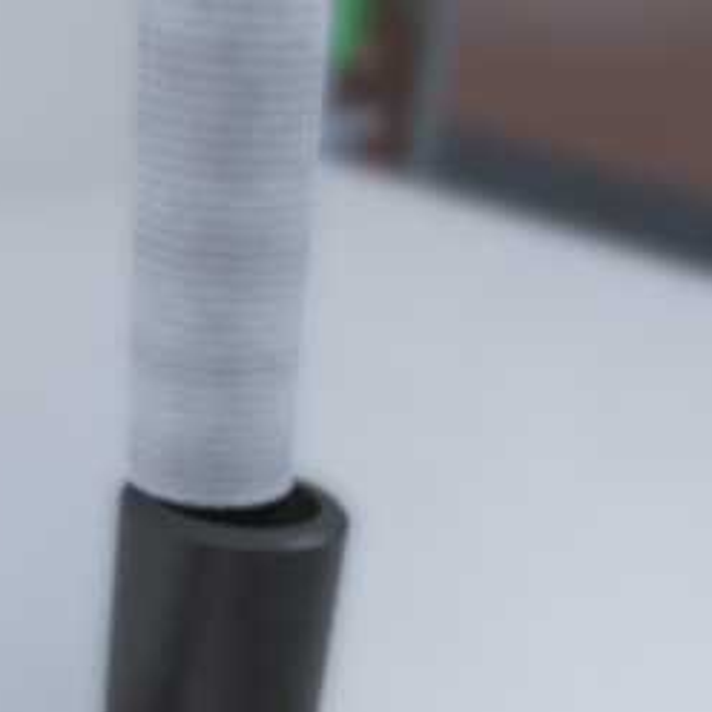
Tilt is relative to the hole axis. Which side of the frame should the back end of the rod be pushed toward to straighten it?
Right

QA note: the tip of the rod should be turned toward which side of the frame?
Left

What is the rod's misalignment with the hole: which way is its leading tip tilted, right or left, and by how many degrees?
Right, 3 degrees

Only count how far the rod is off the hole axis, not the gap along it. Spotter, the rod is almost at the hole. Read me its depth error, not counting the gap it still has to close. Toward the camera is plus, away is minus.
-2 mm

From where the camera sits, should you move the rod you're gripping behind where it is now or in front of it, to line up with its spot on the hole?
In front

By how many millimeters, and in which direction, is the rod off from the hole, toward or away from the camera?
2 mm away from the camera

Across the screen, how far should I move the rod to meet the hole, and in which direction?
1 mm to the right

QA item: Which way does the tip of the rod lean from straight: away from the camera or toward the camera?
The tip leans 2° away from the camera.

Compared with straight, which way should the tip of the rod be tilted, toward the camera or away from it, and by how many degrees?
Toward the camera, 2°
